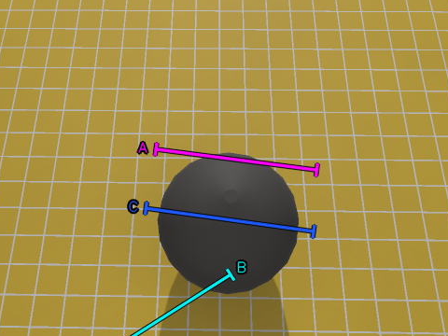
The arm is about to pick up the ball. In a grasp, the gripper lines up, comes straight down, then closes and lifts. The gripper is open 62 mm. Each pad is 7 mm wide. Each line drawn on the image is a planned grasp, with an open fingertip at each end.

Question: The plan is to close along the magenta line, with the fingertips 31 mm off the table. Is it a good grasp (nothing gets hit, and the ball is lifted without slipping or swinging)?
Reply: No.
